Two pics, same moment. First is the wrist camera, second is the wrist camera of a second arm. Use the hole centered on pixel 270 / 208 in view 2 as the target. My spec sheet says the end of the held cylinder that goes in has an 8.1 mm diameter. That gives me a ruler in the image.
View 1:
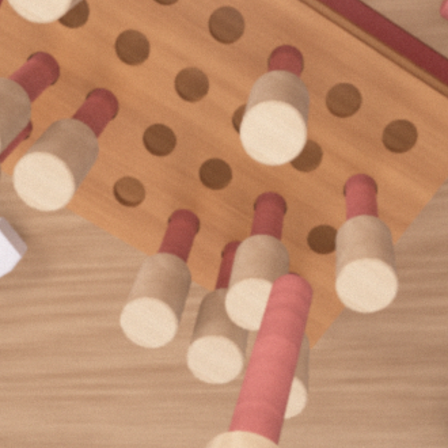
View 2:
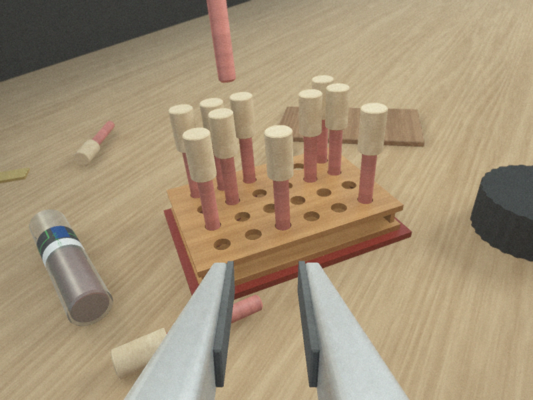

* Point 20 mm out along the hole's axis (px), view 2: (268, 179)
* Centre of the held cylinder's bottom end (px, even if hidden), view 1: (292, 288)
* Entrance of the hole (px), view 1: (249, 120)
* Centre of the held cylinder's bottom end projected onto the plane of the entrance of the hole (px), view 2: (244, 216)
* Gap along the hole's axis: 79 mm
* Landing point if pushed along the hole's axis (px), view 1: (304, 152)
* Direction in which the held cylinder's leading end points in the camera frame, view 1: [0.21, -0.60, 0.77]
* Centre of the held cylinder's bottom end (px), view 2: (227, 81)

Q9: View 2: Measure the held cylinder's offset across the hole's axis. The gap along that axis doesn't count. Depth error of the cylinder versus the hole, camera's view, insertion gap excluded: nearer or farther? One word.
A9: nearer

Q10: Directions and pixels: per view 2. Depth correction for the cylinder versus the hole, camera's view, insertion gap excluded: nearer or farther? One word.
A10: farther
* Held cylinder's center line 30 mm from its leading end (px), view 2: (217, 9)
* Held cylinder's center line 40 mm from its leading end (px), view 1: (255, 430)
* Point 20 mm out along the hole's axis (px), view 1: (243, 145)

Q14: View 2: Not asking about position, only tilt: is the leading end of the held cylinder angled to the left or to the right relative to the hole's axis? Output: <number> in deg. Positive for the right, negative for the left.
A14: 1.4

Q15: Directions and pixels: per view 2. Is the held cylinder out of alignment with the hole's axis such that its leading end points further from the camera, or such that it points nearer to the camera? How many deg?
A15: Nearer, 9.4°

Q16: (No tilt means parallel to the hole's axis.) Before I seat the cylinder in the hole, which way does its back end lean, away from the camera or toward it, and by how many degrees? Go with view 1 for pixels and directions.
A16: Away from the camera, by 8.0 degrees.

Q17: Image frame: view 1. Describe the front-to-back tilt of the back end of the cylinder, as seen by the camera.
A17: Leaning away from the camera
